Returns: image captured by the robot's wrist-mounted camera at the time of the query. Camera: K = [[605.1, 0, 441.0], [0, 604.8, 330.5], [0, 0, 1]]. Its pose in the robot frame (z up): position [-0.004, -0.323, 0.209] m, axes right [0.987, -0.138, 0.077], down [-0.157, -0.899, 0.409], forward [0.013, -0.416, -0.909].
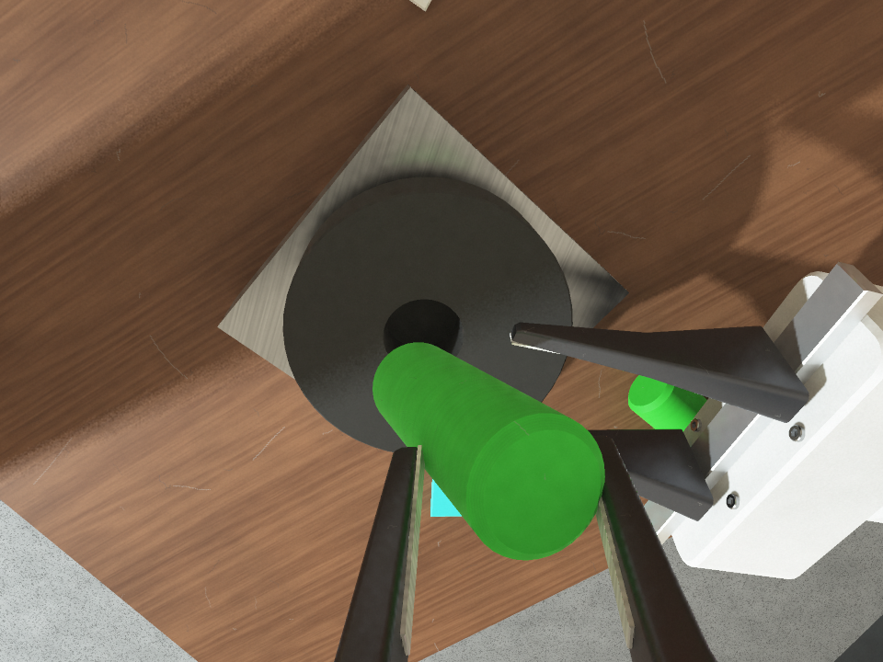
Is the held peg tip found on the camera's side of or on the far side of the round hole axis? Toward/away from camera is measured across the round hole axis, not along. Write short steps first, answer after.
Tip at (414, 384), round hole at (423, 336)
Gap along the axis ≈ 30.9 mm
Pushed straight in, it lands at (410, 335)
Its miss has a component of 2.7 px towards the camera
Scale that way ≈ 2.93 px/mm
Offset = 2.7 / 2.93 = 0.9 mm
Final answer: Camera's side
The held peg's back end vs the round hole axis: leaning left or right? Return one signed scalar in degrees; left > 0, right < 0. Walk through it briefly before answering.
Tip at (414, 384)
50 mm back along its center line: (485, 443)
If it were straight, that would be at (424, 515)
The difference has a component of 67.0 px right
At about 5.38 px/mm, that's 67.0 / 5.38 = 12.5 mm
Its back end leans asin(12.5 / 50) = 14° that way, so its tip points left
Final answer: -14
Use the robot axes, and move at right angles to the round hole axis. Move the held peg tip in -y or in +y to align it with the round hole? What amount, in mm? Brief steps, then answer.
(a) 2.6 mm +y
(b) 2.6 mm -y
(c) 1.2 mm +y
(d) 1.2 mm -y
Move right ≈ 3.9 mm, along [1.00, -0.07, 0.00]
Move away from the camera ≈ 0.9 mm, along [-0.07, -1.00, 0.00]
y: 3.9 × -0.07 + 0.9 × -1.0 = -1.2 mm
Final answer: d
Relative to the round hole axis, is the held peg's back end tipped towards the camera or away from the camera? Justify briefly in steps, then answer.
Tip at (414, 384)
50 mm back along its center line: (485, 443)
If it were straight, that would be at (424, 515)
The difference has a component of 54.0 px towards the camera
At about 4.35 px/mm, that's 54.0 / 4.35 = 12.4 mm
Its back end leans asin(12.4 / 50) = 14° that way, so its tip points away from the camera
Final answer: Towards
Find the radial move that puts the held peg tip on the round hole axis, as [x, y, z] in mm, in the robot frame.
[3.8, -1.2, 0.0]
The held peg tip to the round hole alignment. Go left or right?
Right
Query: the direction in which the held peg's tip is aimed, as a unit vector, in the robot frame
[-0.27, -0.23, -0.94]
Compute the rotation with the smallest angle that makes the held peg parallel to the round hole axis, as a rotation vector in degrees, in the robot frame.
[14, -16, 0]
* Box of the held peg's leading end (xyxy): [378, 348, 448, 419]
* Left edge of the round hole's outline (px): (383, 340)
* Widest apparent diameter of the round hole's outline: 81 px
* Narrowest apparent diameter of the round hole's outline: 73 px
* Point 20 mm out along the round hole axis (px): (427, 366)
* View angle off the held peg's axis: 20°
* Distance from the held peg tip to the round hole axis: 4.0 mm
